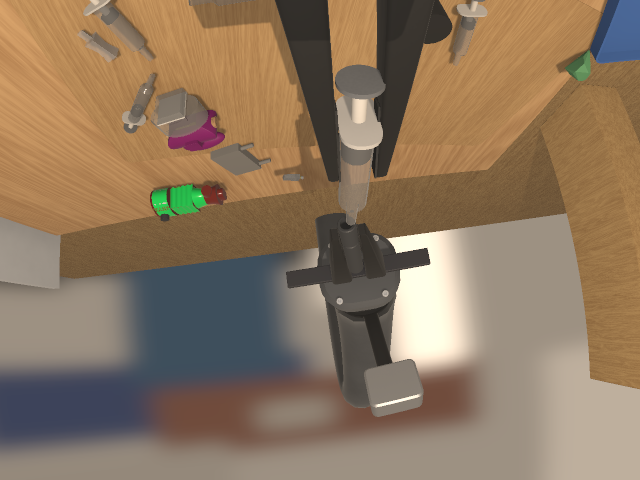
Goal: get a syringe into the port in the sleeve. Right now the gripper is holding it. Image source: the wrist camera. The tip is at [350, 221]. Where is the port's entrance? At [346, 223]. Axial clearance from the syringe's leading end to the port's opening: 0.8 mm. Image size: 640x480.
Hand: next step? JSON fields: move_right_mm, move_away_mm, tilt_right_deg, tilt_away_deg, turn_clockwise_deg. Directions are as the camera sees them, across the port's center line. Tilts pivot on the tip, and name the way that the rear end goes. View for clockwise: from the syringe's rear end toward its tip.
{"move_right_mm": -2.3, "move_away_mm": -0.5, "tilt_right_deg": -8, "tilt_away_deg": 3, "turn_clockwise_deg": 0}
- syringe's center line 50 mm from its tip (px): [356, 147]
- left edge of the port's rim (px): [339, 225]
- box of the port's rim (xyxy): [339, 218, 353, 229]
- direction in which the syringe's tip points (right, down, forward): [0.04, 0.44, 0.90]
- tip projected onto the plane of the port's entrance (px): [351, 221]
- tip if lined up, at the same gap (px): [346, 223]
